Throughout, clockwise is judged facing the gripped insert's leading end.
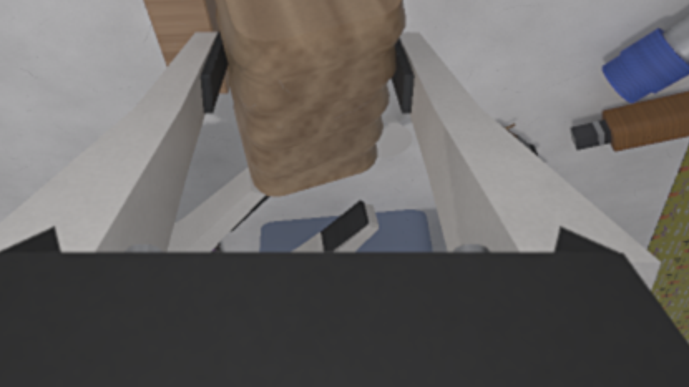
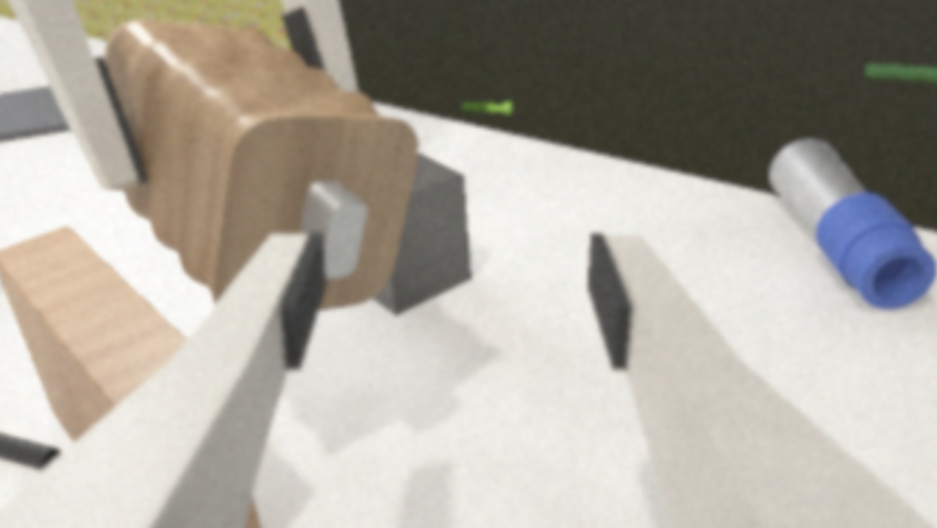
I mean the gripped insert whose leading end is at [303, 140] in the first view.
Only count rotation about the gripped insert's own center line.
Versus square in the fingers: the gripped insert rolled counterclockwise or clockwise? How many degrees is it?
17° clockwise
